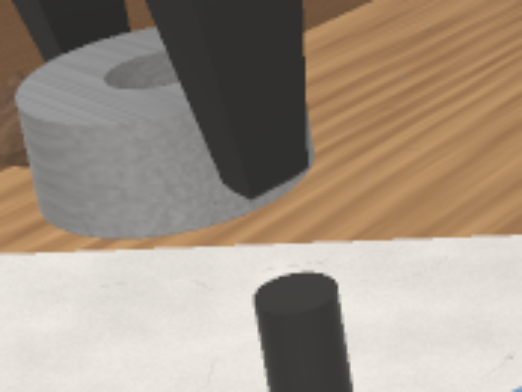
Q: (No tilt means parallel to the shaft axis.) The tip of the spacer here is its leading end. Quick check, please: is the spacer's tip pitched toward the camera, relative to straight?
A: Yes
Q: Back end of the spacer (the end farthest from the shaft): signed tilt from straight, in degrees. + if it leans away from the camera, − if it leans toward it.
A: 2°
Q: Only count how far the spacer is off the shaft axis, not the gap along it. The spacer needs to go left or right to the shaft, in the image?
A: Right
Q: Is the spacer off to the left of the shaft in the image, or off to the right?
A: It's off to the left.
